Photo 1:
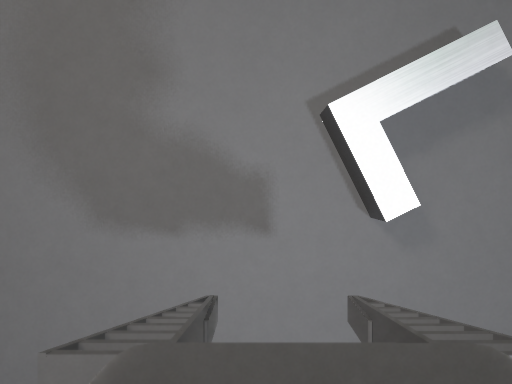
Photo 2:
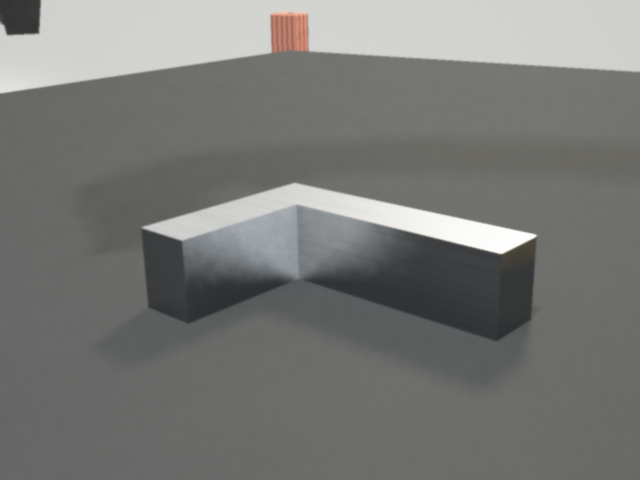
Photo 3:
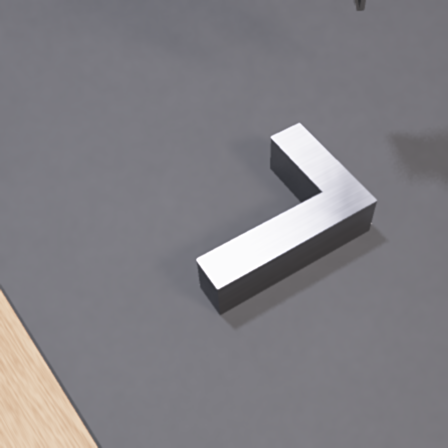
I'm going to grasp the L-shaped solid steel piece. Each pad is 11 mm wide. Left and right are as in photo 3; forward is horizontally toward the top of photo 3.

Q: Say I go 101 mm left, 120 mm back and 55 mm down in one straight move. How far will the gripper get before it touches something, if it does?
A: All the way
